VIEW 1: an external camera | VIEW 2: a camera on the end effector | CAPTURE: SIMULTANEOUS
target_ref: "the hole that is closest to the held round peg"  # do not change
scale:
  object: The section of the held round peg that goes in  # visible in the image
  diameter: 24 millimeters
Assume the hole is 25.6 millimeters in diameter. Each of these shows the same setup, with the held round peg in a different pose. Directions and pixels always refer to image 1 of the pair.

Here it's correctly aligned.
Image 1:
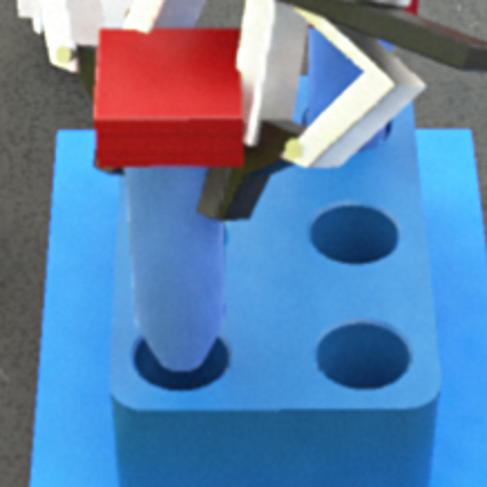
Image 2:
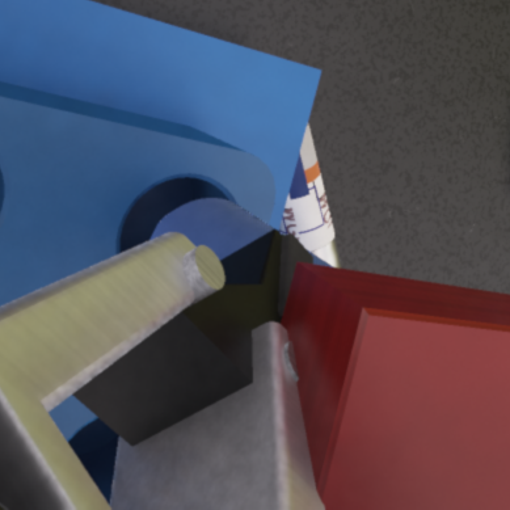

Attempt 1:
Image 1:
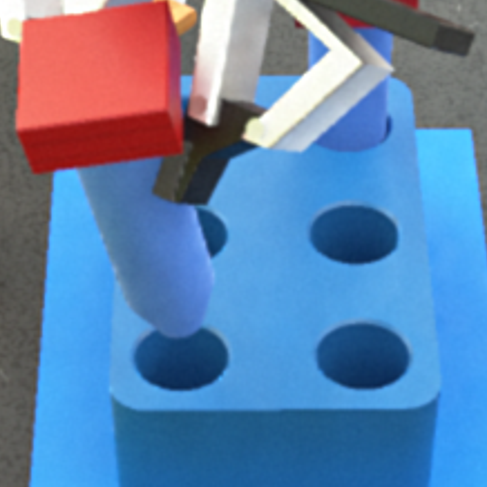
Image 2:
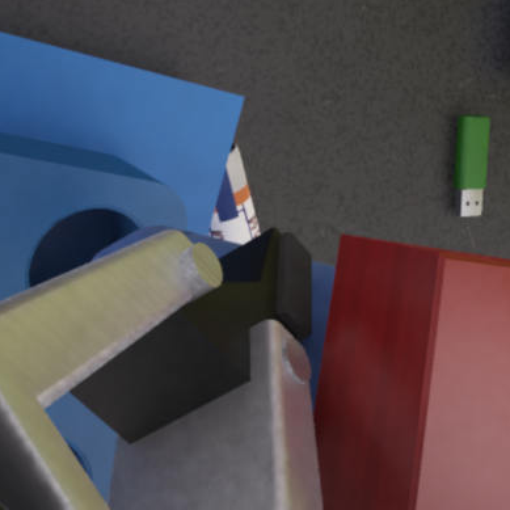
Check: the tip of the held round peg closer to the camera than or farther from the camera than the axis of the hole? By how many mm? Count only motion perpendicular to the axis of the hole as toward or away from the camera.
Closer, 2.7 mm

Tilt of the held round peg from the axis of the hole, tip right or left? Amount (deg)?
Right, 11 degrees

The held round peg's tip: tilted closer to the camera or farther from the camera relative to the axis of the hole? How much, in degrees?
Farther, 8 degrees

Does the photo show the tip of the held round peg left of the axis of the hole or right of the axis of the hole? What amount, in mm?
Right, 0.1 mm

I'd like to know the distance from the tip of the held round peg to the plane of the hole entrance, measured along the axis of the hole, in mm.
16.1 mm

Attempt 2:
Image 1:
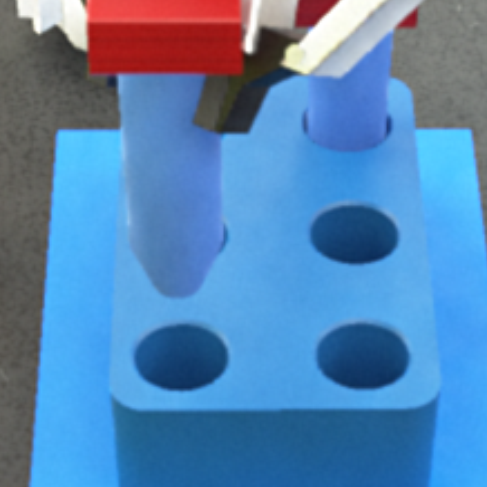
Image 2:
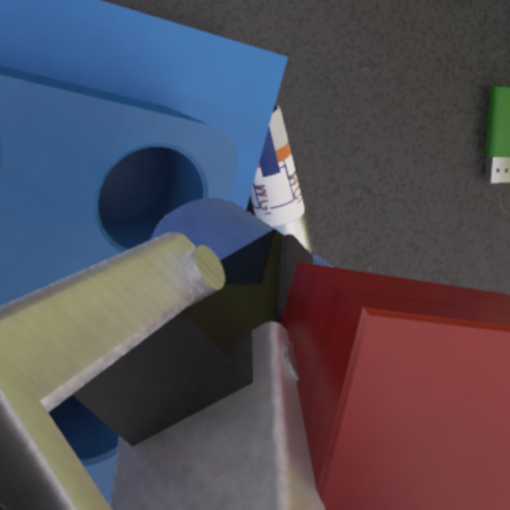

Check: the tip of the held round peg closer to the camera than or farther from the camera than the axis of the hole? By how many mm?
Farther, 2.5 mm

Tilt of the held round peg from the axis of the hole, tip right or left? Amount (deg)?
0 degrees

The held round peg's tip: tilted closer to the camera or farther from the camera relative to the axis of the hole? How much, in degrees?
0 degrees

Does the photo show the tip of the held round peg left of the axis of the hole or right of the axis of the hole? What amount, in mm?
Left, 0.1 mm

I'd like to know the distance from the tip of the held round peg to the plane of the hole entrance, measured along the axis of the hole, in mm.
24.3 mm

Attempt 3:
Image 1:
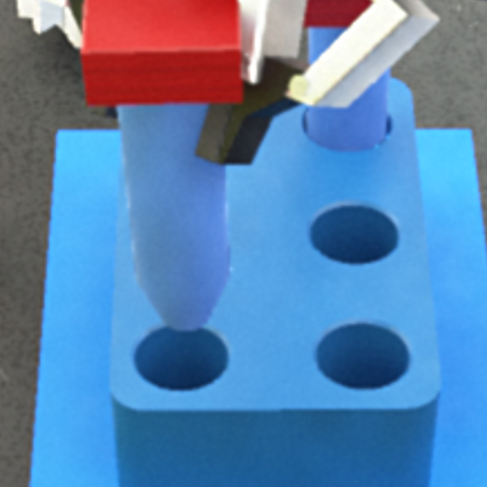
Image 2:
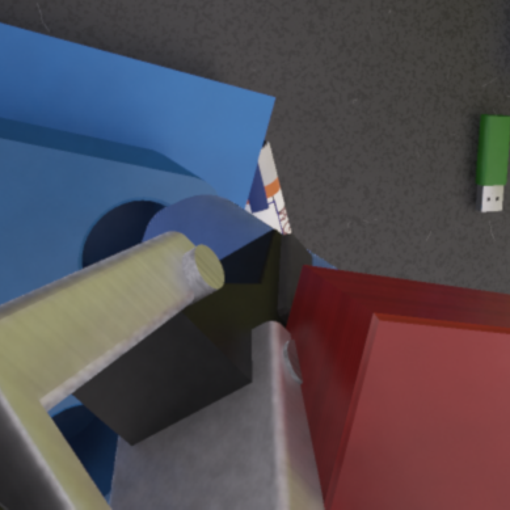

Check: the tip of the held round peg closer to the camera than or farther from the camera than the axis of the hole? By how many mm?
Closer, 11.7 mm

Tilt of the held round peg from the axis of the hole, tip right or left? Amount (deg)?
Right, 2 degrees

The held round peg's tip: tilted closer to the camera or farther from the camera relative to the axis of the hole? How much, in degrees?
Closer, 1 degree

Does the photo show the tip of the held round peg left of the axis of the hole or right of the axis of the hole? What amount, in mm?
Right, 1.6 mm

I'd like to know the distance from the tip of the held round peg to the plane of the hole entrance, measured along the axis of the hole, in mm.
26.3 mm

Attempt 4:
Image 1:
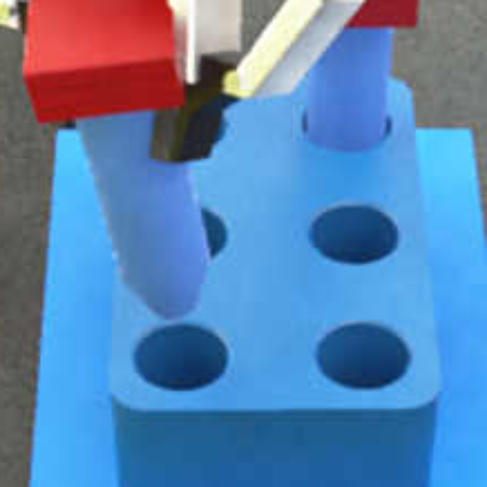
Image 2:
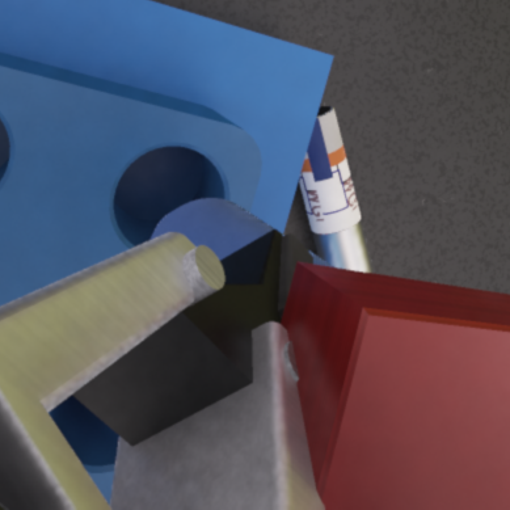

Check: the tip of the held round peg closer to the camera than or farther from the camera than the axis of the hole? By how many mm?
Farther, 3.8 mm

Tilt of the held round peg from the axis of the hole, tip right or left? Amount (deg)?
Right, 9 degrees

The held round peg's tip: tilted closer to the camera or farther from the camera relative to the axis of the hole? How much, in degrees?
Farther, 2 degrees

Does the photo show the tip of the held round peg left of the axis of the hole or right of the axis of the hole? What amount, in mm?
Left, 1.2 mm

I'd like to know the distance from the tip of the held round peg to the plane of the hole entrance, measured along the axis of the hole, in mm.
15.9 mm

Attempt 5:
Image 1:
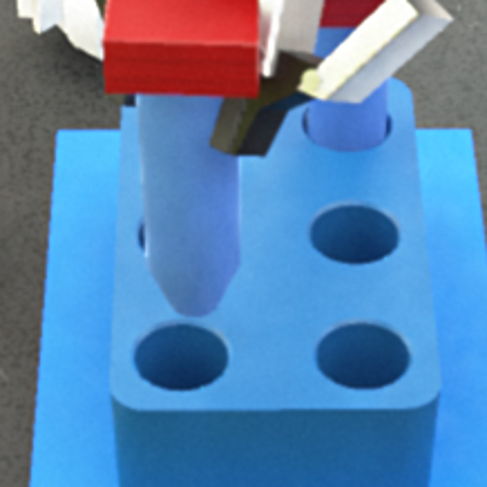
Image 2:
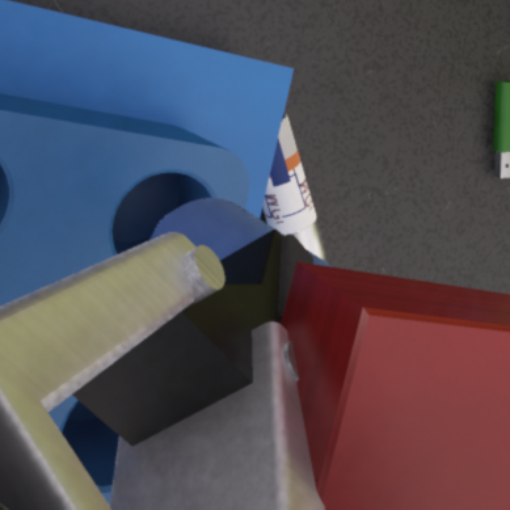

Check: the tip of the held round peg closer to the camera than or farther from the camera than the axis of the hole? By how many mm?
Closer, 3.0 mm

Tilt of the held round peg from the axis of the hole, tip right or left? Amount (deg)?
0 degrees

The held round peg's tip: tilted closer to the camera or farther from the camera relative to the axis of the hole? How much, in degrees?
0 degrees

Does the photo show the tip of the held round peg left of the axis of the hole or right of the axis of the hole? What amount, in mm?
Right, 4.0 mm

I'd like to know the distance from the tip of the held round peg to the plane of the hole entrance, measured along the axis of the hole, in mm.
22.6 mm
